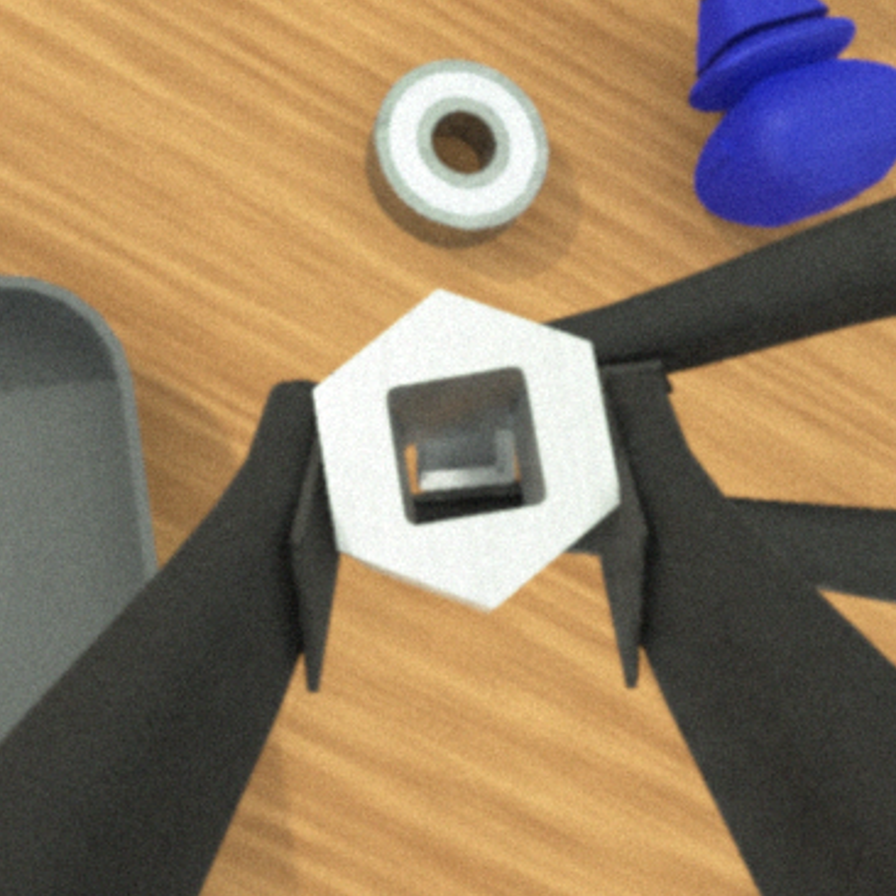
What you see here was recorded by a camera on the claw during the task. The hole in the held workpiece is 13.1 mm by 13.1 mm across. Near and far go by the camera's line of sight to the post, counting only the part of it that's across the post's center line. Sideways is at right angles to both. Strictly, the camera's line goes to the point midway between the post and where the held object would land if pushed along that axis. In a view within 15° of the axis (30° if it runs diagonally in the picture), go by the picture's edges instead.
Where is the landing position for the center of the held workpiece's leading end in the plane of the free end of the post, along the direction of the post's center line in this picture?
[473, 493]
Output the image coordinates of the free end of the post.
[459, 434]
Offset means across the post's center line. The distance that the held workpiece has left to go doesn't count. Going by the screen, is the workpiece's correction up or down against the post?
The correction is up on the screen.
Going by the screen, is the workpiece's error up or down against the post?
The error is down on the screen.
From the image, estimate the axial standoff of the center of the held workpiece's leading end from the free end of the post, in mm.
4
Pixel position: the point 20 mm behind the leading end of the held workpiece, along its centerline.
[466, 465]
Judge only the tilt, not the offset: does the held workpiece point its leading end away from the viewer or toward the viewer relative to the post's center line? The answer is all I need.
away
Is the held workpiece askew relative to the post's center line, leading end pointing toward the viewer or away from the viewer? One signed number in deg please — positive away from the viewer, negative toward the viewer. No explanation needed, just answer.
12
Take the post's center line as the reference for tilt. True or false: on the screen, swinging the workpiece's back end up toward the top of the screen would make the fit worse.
True
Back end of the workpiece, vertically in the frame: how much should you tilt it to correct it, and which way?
7°, down
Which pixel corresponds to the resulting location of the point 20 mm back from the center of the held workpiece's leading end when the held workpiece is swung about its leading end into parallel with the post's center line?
[417, 467]
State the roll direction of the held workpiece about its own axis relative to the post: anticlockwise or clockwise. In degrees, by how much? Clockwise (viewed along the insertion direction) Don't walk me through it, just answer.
7° anticlockwise
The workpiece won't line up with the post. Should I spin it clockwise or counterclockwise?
Spin it 7° clockwise.
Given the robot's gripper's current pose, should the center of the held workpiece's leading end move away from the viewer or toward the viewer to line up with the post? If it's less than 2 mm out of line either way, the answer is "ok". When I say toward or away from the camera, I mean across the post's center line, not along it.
away
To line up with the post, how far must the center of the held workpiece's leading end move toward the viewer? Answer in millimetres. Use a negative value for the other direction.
-5
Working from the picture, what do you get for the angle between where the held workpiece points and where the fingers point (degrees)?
37
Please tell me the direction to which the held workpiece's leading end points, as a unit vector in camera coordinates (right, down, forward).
[0.04, 0.15, 0.99]
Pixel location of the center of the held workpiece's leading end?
[466, 490]
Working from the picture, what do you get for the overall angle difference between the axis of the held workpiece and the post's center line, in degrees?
14
